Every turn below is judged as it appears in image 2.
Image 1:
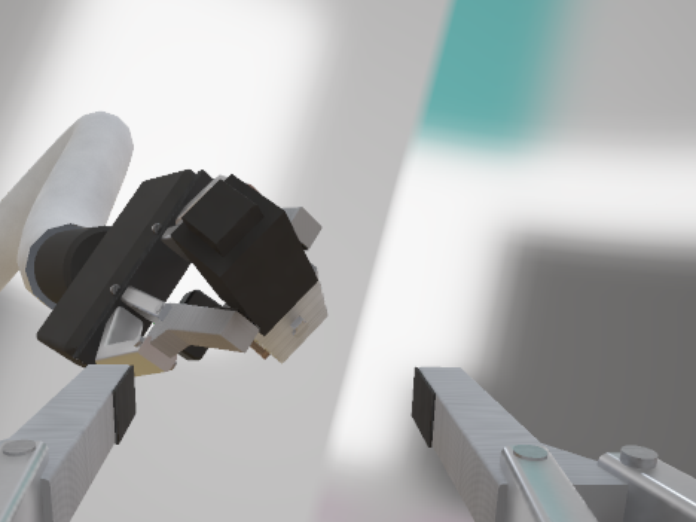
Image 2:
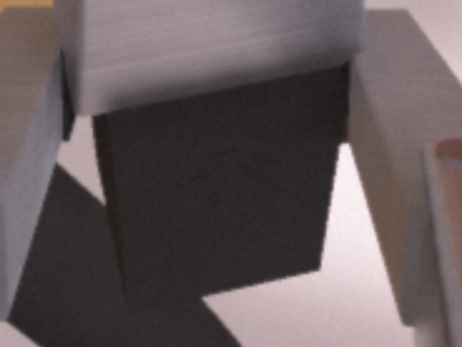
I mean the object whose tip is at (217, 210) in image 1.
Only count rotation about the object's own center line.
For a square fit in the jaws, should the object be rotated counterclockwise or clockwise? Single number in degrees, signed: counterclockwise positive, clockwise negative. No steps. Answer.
-14.3
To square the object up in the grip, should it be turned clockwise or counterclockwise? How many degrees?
14.3 deg clockwise
